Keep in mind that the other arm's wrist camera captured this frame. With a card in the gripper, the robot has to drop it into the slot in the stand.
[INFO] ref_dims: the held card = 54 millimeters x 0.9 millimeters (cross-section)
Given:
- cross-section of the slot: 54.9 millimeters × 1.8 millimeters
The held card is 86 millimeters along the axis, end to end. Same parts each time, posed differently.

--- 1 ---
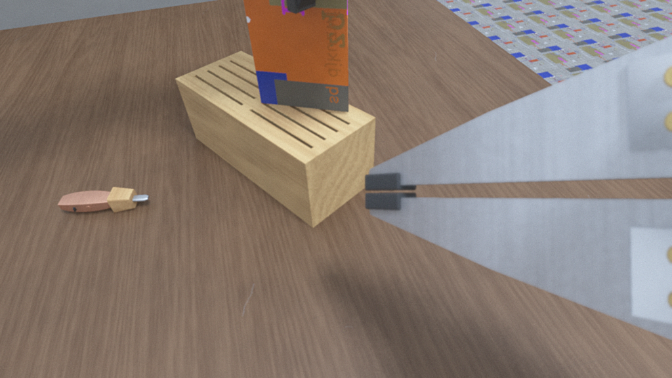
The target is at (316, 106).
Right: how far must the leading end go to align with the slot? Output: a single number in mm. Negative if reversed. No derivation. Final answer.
7.2
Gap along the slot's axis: 1.7 mm

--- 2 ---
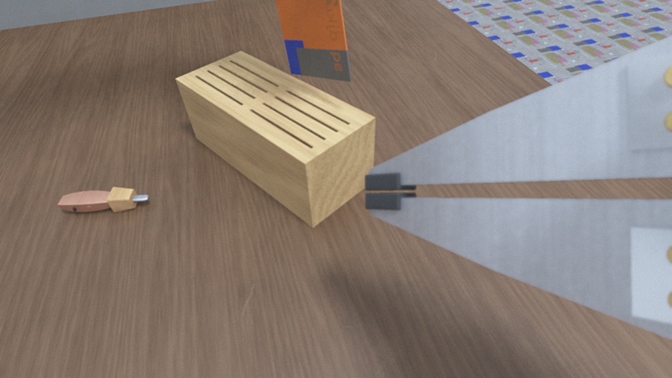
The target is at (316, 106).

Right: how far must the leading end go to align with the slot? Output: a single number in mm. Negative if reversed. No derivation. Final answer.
-3.2
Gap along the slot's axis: 15.3 mm

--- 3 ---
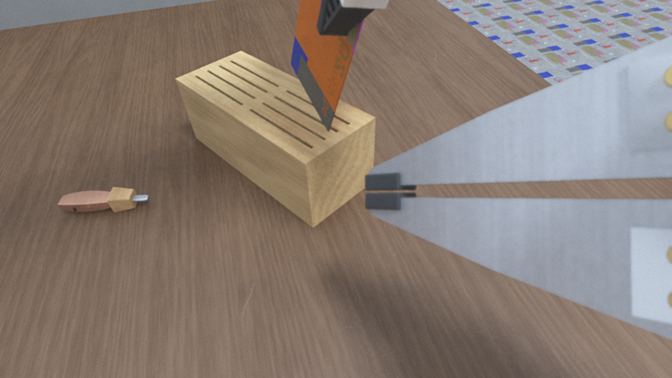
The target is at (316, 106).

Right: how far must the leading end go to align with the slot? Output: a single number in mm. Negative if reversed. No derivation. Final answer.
3.6
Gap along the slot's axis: 8.8 mm
